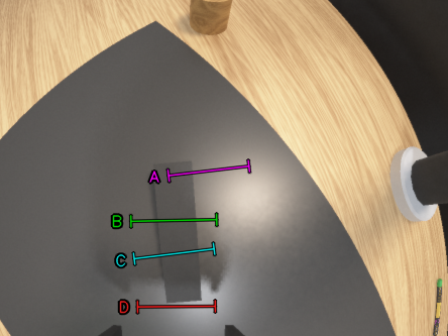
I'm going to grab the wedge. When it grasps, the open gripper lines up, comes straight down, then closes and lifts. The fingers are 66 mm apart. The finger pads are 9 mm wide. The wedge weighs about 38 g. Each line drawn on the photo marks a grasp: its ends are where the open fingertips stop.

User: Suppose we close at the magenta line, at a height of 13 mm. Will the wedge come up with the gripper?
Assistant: No
